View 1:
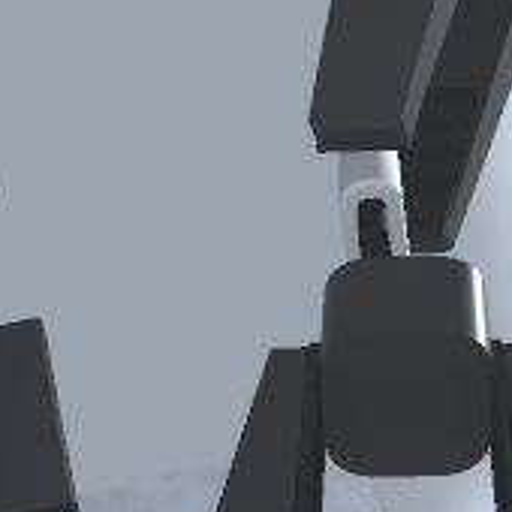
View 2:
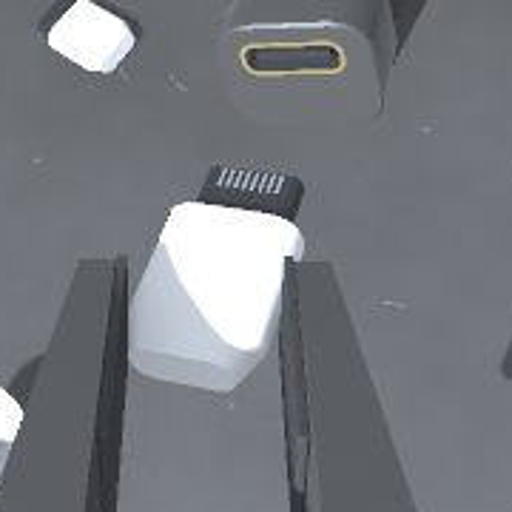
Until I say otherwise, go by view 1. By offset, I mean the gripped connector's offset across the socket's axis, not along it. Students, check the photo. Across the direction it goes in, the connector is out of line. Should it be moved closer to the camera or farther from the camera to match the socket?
Closer
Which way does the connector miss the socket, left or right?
left
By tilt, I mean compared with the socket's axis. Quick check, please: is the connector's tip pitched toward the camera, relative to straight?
Yes
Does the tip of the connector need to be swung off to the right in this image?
No.
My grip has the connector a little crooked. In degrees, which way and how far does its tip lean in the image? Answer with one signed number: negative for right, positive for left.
-3°
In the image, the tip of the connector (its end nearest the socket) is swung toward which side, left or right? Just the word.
right
